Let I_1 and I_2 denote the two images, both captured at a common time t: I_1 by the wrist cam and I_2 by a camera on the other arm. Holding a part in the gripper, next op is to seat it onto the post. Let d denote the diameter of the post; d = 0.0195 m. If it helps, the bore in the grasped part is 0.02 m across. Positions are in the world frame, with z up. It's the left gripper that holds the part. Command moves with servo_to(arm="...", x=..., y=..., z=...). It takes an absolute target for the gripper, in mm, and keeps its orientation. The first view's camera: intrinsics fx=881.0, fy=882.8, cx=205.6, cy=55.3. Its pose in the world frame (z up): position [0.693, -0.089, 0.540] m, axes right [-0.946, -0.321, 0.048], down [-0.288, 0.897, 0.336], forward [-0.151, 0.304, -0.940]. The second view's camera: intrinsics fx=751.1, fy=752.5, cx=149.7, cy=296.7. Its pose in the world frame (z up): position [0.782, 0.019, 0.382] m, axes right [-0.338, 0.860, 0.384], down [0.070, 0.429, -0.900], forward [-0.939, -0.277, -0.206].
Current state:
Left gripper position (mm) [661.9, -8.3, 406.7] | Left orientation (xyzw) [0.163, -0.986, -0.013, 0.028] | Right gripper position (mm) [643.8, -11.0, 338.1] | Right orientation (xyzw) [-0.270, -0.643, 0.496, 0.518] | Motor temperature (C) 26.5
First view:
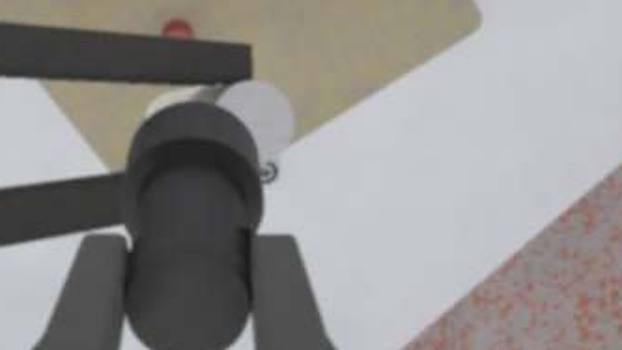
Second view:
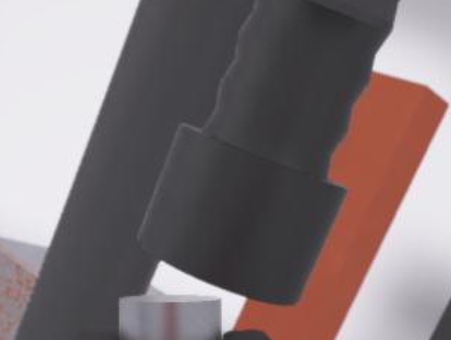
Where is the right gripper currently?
[643.8, -11.0, 338.1]

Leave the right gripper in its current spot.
servo_to(arm="right", x=643.8, y=-11.0, z=338.1)
